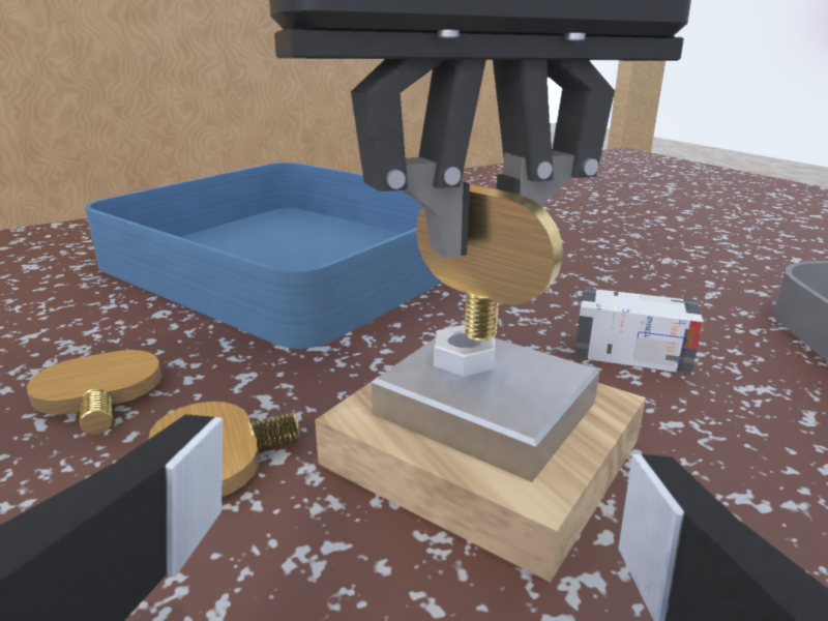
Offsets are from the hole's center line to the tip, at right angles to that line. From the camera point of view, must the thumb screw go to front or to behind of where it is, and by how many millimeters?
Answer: To behind, 1.3 mm
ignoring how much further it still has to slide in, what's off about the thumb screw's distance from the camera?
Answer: it's too close
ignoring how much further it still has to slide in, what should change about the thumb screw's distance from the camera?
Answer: make it farther
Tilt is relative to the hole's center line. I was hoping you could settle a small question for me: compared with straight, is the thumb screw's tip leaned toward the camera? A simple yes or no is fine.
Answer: No
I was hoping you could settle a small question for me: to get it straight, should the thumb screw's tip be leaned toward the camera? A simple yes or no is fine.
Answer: Yes
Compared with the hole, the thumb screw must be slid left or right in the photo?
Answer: Left
